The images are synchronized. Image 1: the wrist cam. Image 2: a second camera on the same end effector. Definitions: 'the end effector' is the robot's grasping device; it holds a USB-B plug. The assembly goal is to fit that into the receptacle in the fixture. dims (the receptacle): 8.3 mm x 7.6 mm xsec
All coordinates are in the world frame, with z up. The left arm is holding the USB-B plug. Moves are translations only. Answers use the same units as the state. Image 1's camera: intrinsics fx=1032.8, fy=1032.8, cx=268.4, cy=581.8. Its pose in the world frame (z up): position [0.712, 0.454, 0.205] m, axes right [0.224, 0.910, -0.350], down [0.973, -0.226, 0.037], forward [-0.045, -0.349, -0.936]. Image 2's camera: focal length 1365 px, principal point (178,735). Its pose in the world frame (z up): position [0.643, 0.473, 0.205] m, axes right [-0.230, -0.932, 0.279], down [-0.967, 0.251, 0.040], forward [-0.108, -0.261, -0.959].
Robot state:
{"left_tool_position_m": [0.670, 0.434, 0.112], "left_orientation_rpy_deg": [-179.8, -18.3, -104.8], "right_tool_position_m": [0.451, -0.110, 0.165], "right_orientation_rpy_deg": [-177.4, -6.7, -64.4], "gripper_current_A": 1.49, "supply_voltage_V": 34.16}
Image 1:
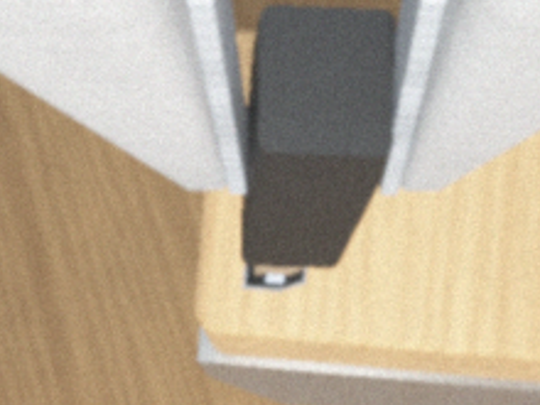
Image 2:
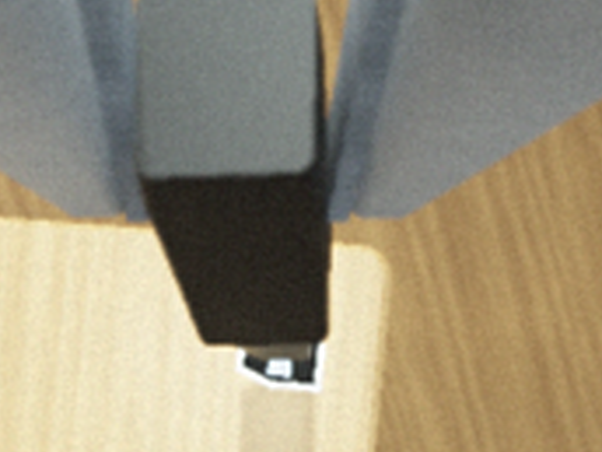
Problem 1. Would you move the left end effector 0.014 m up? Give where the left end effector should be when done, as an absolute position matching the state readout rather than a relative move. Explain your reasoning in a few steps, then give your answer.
Now at [0.670, 0.434, 0.112]
Move by [0.000, 0.000, 0.014]
x: 0.670 + 0.000 = 0.670
y: 0.434 + 0.000 = 0.434
z: 0.112 + 0.014 = 0.126
Final answer: [0.670, 0.434, 0.126]

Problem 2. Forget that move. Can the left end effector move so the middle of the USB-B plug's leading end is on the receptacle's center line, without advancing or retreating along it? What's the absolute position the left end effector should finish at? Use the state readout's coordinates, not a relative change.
[0.670, 0.433, 0.112]
